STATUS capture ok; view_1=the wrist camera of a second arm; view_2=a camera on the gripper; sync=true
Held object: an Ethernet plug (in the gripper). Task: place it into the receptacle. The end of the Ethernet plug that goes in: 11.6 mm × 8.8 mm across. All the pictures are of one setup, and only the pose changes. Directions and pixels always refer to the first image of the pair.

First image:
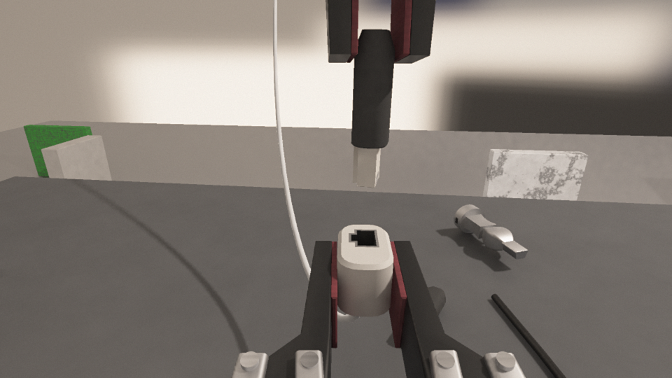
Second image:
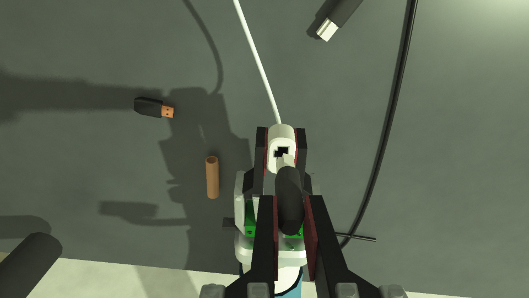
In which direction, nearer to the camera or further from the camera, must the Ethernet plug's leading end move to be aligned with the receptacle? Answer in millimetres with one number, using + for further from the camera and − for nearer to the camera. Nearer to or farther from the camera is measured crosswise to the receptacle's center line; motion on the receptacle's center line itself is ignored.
-8.2
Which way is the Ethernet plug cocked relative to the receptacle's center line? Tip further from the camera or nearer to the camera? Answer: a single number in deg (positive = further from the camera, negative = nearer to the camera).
-0.1
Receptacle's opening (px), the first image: (366, 238)

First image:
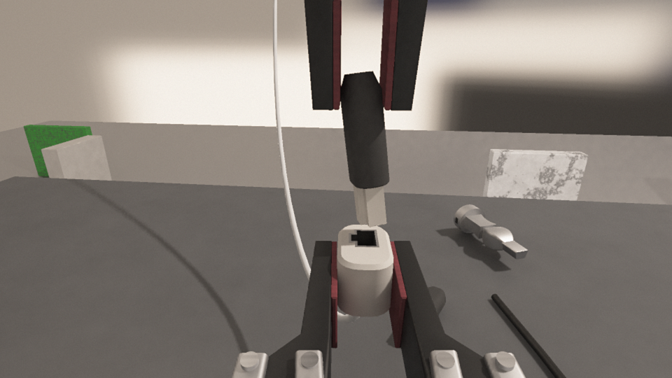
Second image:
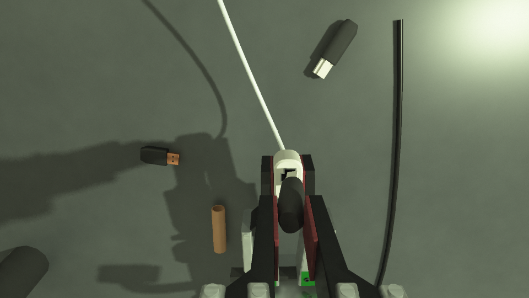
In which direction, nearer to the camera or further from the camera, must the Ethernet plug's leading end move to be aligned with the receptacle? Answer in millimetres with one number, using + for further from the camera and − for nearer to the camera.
-1.8
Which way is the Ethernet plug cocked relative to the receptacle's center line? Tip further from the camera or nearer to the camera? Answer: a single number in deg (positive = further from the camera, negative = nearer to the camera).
-2.2
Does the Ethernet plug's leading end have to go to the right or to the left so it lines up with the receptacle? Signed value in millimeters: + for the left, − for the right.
2.3
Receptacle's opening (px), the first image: (366, 238)

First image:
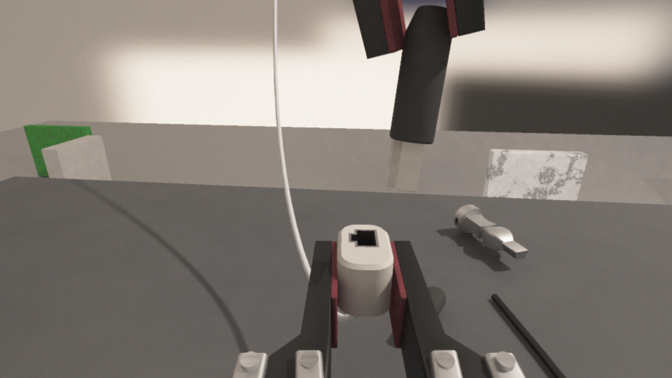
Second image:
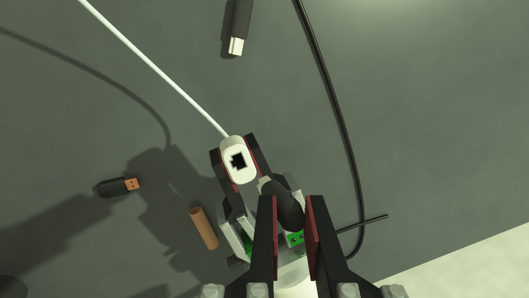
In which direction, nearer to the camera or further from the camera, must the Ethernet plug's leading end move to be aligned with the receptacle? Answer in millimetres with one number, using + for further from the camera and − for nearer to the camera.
9.5
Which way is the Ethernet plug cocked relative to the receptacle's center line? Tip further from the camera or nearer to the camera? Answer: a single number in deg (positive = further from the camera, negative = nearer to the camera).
-8.6
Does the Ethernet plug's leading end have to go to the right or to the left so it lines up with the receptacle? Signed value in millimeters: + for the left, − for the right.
11.6
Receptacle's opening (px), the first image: (366, 238)

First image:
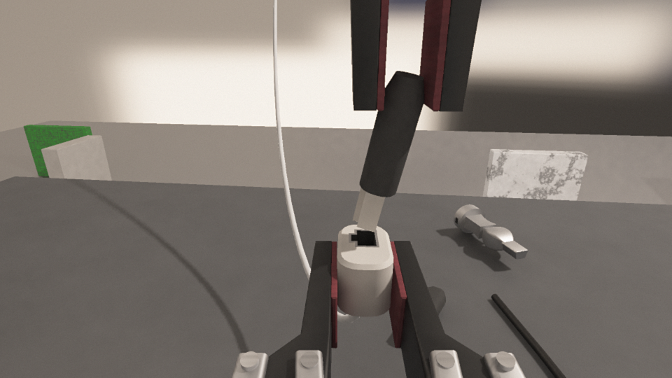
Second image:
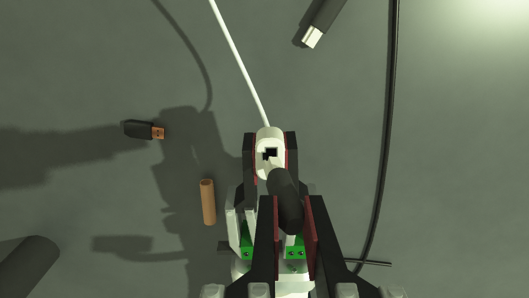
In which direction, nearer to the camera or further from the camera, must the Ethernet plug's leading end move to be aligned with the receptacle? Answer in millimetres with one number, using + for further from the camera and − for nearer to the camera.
1.6
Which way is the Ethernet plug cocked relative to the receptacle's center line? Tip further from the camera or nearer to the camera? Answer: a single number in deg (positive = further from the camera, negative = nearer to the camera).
5.3
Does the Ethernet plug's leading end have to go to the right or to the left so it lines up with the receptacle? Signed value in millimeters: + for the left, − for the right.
0.5
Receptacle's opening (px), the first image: (366, 238)

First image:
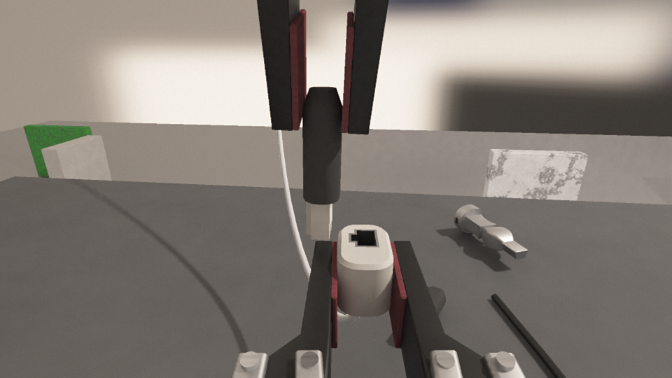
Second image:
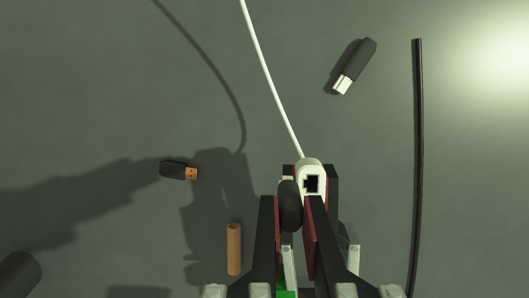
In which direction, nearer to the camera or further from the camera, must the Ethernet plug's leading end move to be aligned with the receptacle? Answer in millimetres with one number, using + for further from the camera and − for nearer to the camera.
-0.3
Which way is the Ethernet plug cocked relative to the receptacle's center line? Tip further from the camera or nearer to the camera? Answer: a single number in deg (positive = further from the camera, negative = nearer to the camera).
0.0
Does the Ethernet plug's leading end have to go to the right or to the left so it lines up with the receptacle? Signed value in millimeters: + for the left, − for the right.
-16.7
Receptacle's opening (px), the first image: (366, 238)

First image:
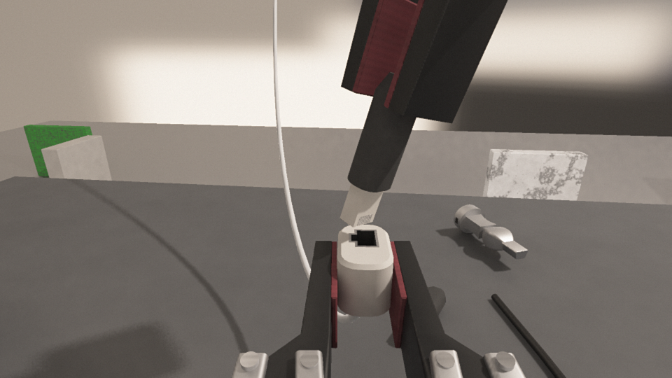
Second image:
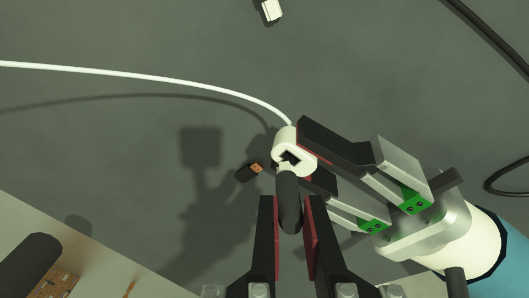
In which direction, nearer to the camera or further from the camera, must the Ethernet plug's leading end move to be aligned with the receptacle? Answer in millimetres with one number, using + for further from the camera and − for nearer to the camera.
0.5
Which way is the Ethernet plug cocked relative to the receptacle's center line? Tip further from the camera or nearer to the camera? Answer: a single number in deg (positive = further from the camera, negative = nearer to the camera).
0.0
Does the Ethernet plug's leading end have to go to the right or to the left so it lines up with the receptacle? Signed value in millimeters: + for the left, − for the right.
-3.9
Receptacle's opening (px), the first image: (366, 238)
